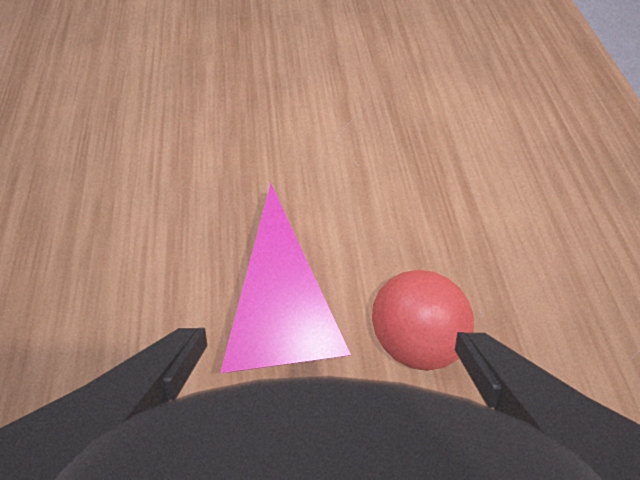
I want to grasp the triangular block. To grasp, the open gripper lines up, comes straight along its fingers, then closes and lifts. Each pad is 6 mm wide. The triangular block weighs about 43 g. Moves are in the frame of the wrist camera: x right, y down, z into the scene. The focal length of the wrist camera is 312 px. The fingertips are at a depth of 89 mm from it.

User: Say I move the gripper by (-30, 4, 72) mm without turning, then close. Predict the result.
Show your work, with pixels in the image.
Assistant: Open fingertips: (200, 300) and (336, 302)
Their height above the table: 16 mm
Way in: clear.
The fingers overlap it by 1 mm from their tips.
They meet a corner or a slope.
That's too steep for friction to hold.
Answer: It slips out as the fingers close.
